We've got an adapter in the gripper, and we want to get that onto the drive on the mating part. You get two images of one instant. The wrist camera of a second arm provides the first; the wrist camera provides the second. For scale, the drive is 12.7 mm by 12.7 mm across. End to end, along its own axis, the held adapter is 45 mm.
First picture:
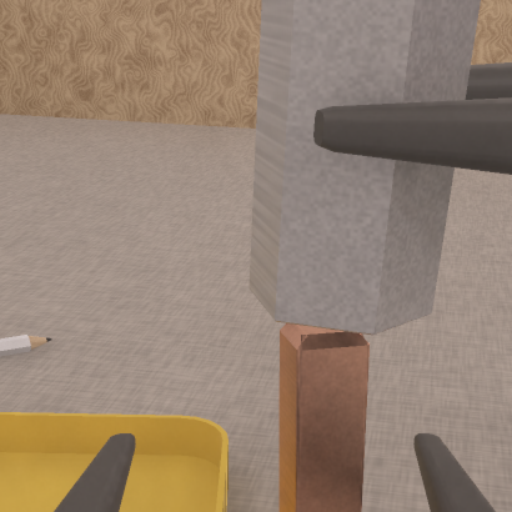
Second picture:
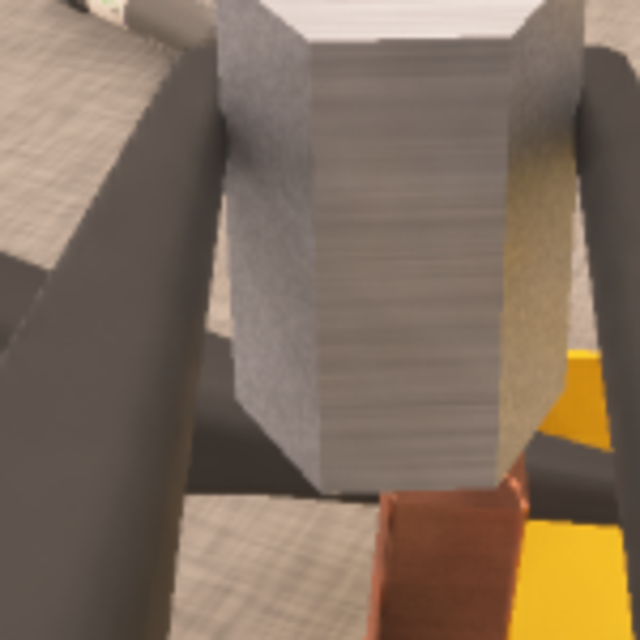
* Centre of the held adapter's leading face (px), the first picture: [338, 302]
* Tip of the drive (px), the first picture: [323, 325]
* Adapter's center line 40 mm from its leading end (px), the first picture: [365, 23]
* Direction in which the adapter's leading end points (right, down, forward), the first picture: [-0.06, 0.87, 0.48]
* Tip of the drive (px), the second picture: [459, 444]
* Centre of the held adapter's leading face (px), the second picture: [401, 396]
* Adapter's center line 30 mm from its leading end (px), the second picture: [401, 114]
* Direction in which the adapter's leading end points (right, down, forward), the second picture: [0.00, 0.86, 0.51]
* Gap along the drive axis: 5.4 mm
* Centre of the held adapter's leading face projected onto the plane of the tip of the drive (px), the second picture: [396, 443]
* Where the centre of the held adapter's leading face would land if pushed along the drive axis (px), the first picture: [337, 335]

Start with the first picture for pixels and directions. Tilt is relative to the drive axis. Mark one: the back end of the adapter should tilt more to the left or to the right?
left

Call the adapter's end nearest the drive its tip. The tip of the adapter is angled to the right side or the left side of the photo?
It is angled to the left side.

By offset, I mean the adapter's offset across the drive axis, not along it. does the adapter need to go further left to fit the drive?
yes

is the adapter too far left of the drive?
no

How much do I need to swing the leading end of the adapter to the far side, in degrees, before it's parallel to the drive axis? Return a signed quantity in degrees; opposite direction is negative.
-4.1

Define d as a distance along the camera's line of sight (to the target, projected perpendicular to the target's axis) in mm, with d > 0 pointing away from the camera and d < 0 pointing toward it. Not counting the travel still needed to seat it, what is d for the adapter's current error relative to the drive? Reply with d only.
-5.4

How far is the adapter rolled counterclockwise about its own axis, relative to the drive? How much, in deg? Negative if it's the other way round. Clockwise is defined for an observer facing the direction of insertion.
2.4

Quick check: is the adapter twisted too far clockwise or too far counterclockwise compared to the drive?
counterclockwise

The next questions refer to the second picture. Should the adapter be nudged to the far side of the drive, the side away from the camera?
Yes

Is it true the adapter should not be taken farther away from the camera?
No

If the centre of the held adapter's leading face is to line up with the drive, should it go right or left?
Right

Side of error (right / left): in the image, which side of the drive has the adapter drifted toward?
Left
